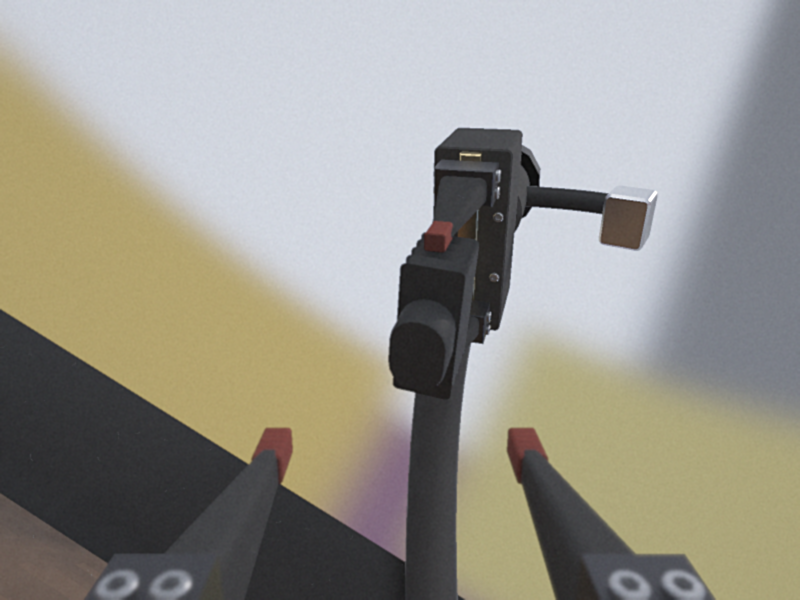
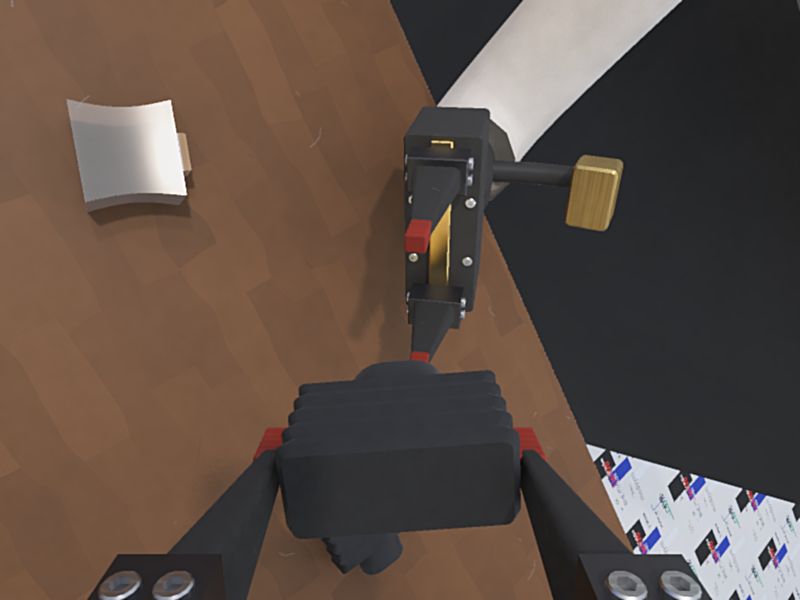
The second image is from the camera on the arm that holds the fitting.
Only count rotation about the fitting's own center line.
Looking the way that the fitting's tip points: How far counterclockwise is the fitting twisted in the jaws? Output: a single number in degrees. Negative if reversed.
5
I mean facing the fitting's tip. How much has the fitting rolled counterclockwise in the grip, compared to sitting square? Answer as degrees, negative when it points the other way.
-5
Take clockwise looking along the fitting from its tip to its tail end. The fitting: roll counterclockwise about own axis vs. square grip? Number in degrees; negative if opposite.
-5
